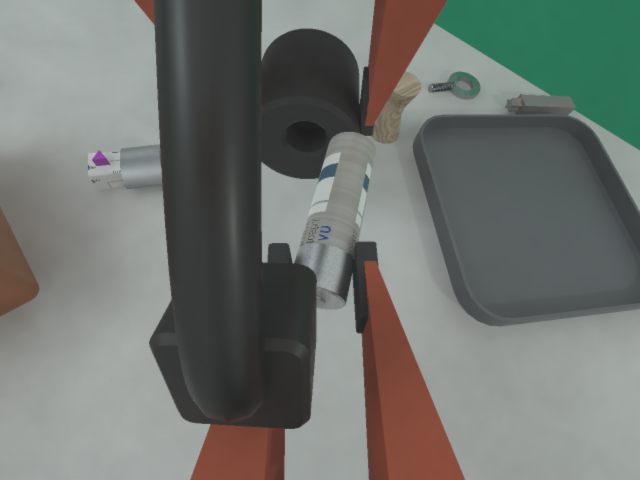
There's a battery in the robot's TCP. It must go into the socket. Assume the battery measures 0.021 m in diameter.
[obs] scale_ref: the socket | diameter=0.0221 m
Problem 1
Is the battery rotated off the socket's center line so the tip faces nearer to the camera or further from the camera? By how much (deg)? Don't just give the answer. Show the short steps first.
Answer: Tip at (352, 149)
50 mm back along its center line: (328, 248)
If it were straight, that would be at (351, 251)
The difference has a component of 0.3 px nearer to the camera
At about 1.25 px/mm, that's 0.3 / 1.25 = 0.2 mm
Its back end leans asin(0.2 / 50) = 0° that way
Answer: 0 degrees
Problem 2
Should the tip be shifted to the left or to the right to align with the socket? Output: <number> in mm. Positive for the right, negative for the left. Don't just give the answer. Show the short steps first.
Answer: Tip at (352, 149), socket at (305, 140)
Gap along the axis ≈ 22.9 mm
Pushed straight in, it lands at (352, 113)
Its miss has a component of 45.1 px to the right
Scale that way ≈ 2.03 px/mm
Offset = 45.1 / 2.03 = 22.2 mm
Answer: -22.2
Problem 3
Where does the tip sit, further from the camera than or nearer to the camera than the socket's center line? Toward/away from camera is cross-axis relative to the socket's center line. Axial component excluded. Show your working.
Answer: Tip at (352, 149), socket at (305, 140)
Gap along the axis ≈ 22.9 mm
Pushed straight in, it lands at (352, 113)
Its miss has a component of 29.6 px nearer to the camera
Scale that way ≈ 1.55 px/mm
Offset = 29.6 / 1.55 = 19.1 mm
Answer: nearer
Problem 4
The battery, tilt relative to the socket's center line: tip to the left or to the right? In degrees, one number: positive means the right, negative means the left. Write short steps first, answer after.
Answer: Tip at (352, 149)
50 mm back along its center line: (328, 248)
If it were straight, that would be at (351, 251)
The difference has a component of 23.2 px to the left
At about 2.71 px/mm, that's 23.2 / 2.71 = 8.6 mm
Its back end leans asin(8.6 / 50) = 10° that way, so its tip points to the right
Answer: 10
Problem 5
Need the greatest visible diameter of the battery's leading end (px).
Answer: 48
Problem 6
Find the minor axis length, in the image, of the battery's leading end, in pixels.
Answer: 34
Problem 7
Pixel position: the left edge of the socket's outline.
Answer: (284, 139)
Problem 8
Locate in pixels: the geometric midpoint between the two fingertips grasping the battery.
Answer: (322, 254)
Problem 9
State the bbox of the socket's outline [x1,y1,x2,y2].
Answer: [284, 123, 326, 154]
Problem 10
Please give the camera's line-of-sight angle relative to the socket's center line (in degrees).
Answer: 46
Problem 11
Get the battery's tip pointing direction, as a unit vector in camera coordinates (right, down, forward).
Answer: [0.22, -0.85, 0.48]
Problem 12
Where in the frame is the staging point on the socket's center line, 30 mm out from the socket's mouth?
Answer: (301, 186)
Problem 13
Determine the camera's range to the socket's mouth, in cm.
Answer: 18.9 cm
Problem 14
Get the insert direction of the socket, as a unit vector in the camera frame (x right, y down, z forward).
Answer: [0.05, -0.87, 0.48]
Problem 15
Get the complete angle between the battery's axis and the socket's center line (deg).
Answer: 10
